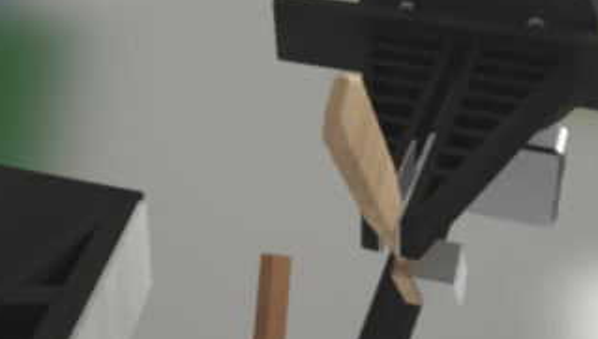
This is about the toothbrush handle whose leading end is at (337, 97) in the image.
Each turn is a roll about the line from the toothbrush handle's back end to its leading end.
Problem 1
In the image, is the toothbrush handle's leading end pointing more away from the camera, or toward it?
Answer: toward
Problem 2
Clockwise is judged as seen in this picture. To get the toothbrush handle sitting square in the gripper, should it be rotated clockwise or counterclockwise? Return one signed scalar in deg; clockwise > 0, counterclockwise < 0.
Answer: 2
